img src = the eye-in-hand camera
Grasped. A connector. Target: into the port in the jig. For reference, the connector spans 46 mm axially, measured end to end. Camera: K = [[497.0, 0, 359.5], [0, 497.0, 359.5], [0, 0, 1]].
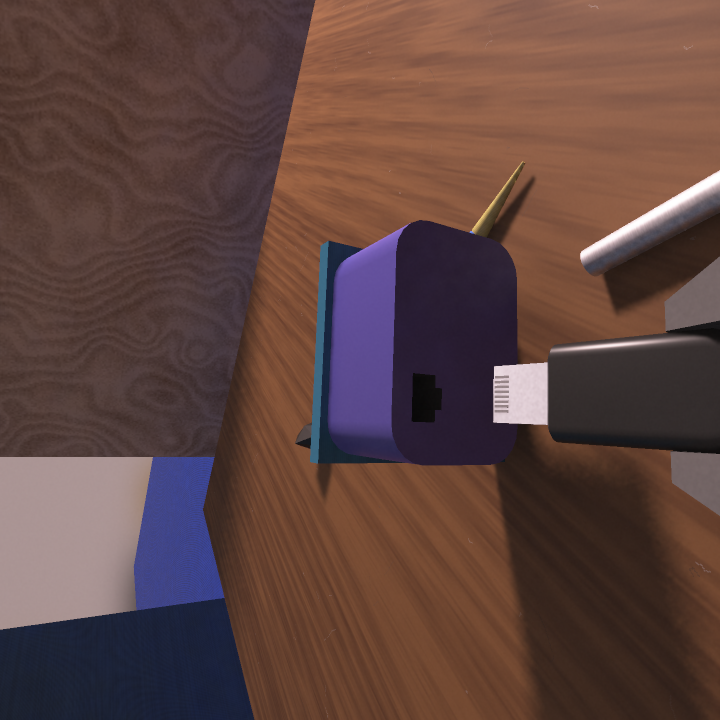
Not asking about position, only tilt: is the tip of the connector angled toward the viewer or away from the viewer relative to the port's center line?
Toward
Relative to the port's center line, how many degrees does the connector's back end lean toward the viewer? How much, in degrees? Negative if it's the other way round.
-6
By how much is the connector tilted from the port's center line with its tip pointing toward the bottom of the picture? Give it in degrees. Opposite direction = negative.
-1
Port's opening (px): (423, 398)
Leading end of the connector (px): (503, 395)
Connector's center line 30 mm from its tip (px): (654, 393)
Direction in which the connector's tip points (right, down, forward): [-0.59, 0.07, 0.81]
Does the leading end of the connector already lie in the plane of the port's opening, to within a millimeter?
No
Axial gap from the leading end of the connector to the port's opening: 27.4 mm
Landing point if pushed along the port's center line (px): (423, 398)
